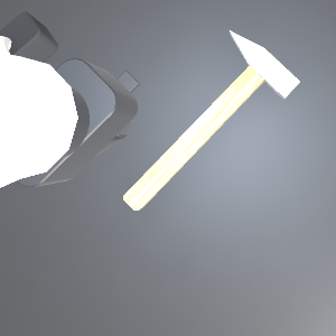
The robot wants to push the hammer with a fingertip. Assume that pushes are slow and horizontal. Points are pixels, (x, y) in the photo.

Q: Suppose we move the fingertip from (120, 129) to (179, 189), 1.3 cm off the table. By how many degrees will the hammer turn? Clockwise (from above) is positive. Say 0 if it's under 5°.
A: -18
